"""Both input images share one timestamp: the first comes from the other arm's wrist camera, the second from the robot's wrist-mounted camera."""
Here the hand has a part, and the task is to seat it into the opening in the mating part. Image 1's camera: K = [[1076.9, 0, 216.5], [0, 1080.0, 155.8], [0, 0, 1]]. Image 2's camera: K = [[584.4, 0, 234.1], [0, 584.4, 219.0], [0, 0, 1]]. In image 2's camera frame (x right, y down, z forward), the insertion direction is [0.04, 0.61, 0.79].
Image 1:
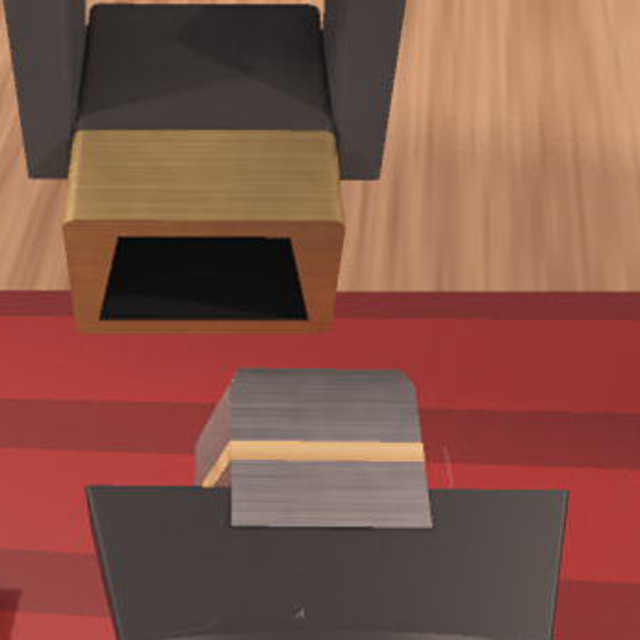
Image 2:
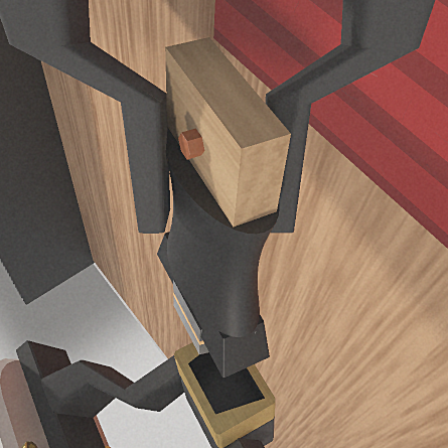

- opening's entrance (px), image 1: (203, 280)
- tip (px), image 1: (313, 397)
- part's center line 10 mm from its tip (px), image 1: (320, 515)
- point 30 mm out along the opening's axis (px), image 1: (202, 615)
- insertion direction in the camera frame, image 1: [-0.01, -0.72, 0.70]
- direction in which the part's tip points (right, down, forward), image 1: [0.00, -0.79, 0.61]
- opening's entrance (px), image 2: (223, 376)
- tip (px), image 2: (208, 323)
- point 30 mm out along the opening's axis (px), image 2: (215, 319)
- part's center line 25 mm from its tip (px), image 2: (212, 263)
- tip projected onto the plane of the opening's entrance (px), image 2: (211, 344)
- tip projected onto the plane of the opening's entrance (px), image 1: (304, 291)
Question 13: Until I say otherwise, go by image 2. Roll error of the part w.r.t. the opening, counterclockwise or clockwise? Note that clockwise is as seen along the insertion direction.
clockwise
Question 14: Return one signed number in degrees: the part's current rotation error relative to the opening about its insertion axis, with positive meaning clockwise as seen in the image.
2
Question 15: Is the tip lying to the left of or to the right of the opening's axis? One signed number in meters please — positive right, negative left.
-0.0018
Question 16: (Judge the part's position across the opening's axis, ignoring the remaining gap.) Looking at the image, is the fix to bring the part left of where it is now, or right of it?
The fix is to bring it right.
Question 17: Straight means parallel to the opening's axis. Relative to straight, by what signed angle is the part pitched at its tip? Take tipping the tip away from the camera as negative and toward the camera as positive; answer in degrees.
+2°
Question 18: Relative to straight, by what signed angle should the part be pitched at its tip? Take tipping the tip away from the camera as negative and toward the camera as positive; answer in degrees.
-2°
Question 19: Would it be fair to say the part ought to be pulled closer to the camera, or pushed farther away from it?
pulled
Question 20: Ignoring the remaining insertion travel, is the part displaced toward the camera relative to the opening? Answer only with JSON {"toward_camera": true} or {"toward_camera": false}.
{"toward_camera": false}
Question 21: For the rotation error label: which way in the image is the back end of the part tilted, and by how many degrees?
Right, 6°
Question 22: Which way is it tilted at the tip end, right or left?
left
